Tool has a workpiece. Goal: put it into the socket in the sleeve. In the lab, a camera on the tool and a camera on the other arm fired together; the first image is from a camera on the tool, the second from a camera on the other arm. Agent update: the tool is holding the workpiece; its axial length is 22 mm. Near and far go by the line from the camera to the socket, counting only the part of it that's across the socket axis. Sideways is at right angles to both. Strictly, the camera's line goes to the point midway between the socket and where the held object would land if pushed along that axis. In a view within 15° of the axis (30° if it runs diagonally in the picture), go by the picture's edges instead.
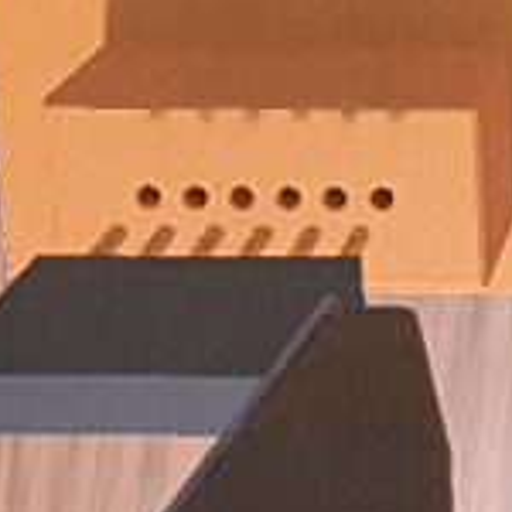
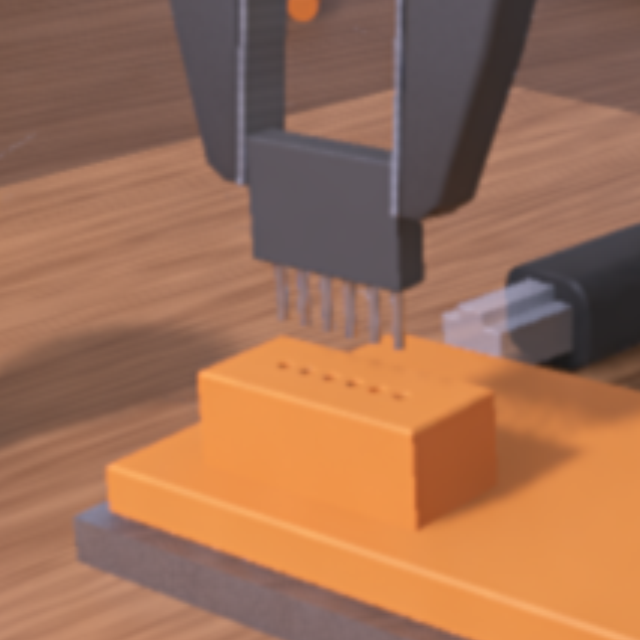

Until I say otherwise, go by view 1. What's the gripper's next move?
It's lined up and straight, so push it straight in.
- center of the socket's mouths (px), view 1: (264,197)
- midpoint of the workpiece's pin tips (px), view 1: (239,232)
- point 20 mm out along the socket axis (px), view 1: (165,335)
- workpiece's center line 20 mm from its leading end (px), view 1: (132,383)
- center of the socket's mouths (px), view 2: (342,379)
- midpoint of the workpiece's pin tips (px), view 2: (340,333)
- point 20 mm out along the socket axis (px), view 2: (333,214)
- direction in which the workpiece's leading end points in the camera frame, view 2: [0.06, 0.96, 0.28]
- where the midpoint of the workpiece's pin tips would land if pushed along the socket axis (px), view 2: (342,379)
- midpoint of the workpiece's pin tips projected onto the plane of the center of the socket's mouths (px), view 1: (265,197)
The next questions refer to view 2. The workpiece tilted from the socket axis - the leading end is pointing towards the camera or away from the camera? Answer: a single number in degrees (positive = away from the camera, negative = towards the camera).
0
